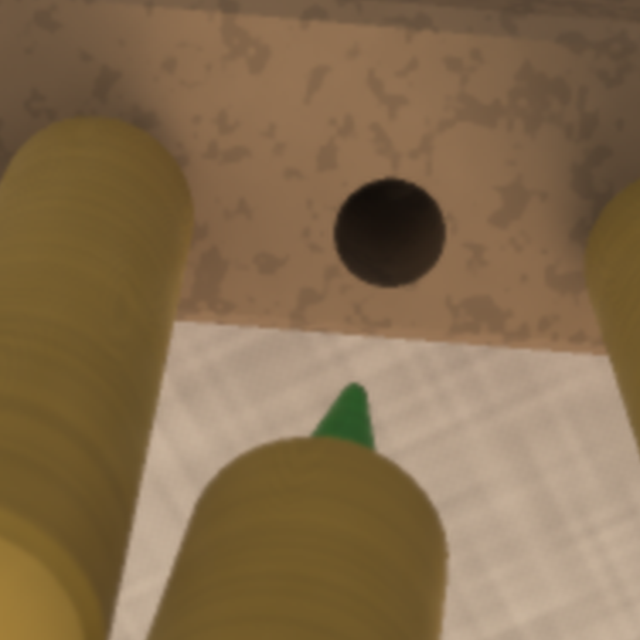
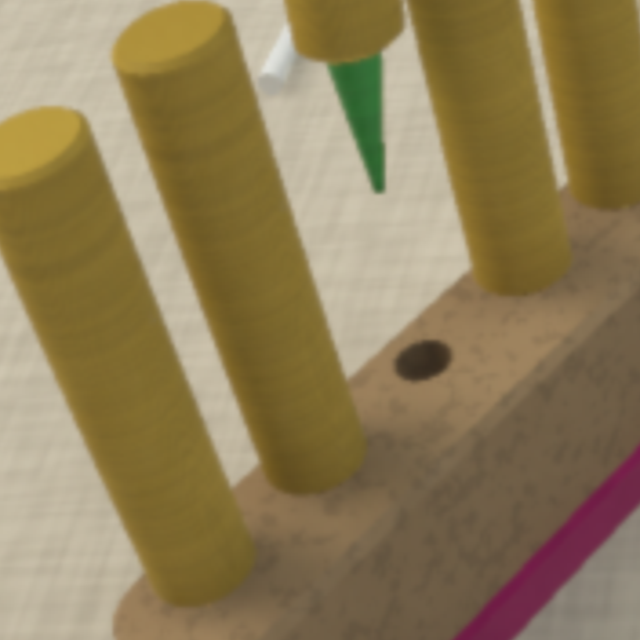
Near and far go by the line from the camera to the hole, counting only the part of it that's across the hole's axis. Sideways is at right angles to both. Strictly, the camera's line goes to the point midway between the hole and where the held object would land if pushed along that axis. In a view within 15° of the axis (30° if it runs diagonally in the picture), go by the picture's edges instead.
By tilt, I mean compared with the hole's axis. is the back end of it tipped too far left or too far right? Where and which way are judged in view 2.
right

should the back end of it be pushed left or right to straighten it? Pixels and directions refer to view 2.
left

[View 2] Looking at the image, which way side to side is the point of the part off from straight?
Left

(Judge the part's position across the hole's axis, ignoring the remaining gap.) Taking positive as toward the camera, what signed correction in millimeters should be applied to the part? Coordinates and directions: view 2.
+4.1 mm

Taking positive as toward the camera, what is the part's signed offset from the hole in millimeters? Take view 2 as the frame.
-4.1 mm

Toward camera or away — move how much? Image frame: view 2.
4.1 mm toward the camera.

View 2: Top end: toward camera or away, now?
away

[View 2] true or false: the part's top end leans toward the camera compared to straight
false
